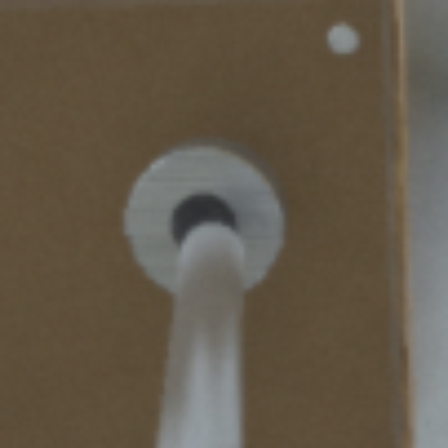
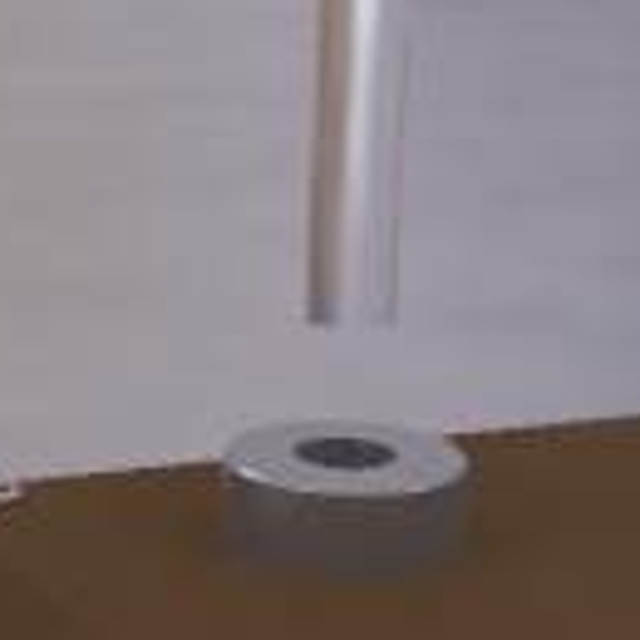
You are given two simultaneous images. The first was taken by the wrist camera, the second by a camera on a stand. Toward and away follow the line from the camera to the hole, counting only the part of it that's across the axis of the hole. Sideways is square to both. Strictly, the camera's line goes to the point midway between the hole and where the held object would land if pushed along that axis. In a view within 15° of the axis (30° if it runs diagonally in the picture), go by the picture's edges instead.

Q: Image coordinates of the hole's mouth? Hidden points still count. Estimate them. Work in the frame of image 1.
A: [203, 225]
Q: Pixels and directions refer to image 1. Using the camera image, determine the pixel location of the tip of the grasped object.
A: [212, 253]
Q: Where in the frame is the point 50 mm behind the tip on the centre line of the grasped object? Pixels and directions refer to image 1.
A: [202, 396]
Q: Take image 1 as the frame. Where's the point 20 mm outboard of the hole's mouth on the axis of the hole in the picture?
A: [182, 261]
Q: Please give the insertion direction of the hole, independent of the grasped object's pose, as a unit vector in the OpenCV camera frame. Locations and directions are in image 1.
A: [0.11, -0.15, 0.98]
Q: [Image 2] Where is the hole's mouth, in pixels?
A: [345, 453]
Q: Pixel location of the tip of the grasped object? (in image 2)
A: [348, 322]
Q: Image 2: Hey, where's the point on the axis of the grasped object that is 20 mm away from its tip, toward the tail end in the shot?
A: [360, 97]
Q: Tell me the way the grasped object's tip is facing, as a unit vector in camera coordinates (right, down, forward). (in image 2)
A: [-0.05, 0.99, 0.13]
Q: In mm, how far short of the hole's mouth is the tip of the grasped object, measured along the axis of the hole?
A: 11.3 mm
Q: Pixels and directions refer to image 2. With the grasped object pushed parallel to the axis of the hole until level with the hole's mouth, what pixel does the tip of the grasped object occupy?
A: [342, 443]
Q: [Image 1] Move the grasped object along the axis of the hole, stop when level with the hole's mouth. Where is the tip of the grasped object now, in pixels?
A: [222, 233]
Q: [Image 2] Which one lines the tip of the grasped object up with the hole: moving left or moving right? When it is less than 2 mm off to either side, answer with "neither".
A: neither
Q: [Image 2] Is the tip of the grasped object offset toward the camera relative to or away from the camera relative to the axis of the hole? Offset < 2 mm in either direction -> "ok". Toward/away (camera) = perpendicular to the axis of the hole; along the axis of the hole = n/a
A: away
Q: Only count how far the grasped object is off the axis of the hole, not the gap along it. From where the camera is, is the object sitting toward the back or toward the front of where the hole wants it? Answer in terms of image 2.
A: back
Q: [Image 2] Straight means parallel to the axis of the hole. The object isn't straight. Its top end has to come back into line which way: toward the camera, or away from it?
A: toward
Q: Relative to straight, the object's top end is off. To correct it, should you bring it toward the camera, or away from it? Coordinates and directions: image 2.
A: toward
